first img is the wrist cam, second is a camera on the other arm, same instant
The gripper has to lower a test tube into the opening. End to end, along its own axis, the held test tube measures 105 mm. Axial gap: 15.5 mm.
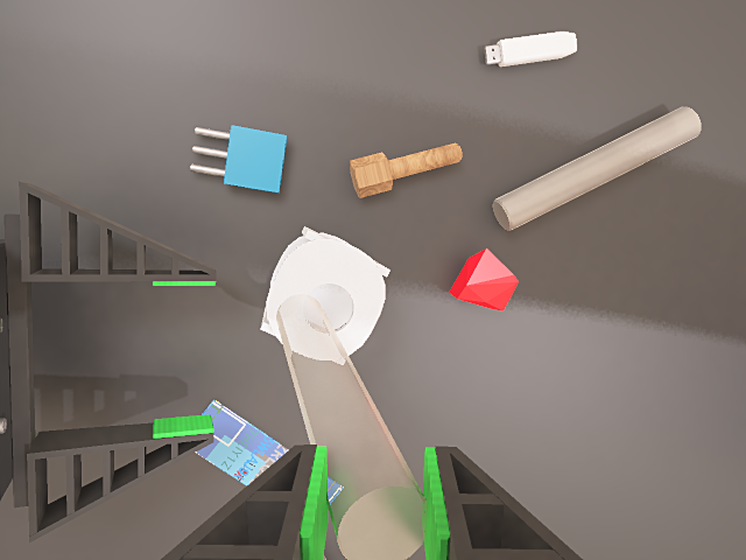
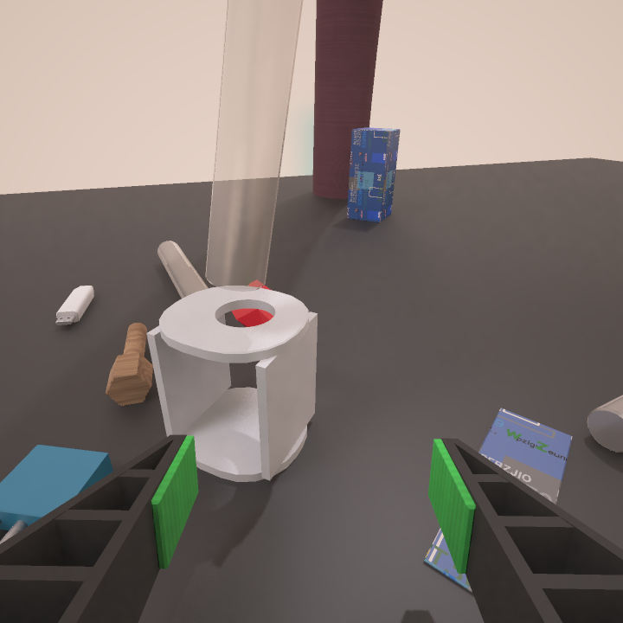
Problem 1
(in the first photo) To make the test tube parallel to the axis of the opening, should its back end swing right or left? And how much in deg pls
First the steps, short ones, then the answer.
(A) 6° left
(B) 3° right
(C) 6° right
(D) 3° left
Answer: Tip at (299, 315)
50 mm back along its center line: (325, 380)
If it were straight, that would be at (304, 354)
The difference has a component of 21.4 px right
At about 3.85 px/mm, that's 21.4 / 3.85 = 5.6 mm
Its back end leans asin(5.6 / 50) = 6° that way, so its tip points left
So: A

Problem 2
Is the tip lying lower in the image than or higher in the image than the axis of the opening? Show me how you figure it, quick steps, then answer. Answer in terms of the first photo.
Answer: Tip at (299, 315), opening at (328, 308)
Gap along the axis ≈ 15.5 mm
Pushed straight in, it lands at (298, 307)
Its miss has a component of 1.7 px up in the image
Scale that way ≈ 2.59 px/mm
Offset = 1.7 / 2.59 = 0.7 mm
So: Higher

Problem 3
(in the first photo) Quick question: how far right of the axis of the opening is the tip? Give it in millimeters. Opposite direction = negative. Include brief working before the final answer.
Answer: Tip at (299, 315), opening at (328, 308)
Gap along the axis ≈ 15.5 mm
Pushed straight in, it lands at (298, 307)
Its miss has a component of 29.9 px left
Scale that way ≈ 2.65 px/mm
Offset = 29.9 / 2.65 = 11.3 mm
So: -11.3

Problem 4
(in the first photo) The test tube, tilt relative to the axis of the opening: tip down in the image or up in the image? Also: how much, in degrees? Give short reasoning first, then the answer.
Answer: Tip at (299, 315)
50 mm back along its center line: (325, 380)
If it were straight, that would be at (304, 354)
The difference has a component of 28.4 px down in the image
At about 3.72 px/mm, that's 28.4 / 3.72 = 7.6 mm
Its back end leans asin(7.6 / 50) = 9° that way, so its tip points up in the image
So: Up, 9°

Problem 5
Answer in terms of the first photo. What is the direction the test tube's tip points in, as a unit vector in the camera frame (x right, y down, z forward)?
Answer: [-0.26, -0.28, 0.92]

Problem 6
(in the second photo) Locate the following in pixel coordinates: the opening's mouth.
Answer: (245, 312)

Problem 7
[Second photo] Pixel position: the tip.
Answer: (235, 282)

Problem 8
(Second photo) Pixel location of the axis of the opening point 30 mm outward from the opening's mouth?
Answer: (239, 220)

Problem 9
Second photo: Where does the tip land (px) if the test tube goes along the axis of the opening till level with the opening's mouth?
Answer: (239, 330)
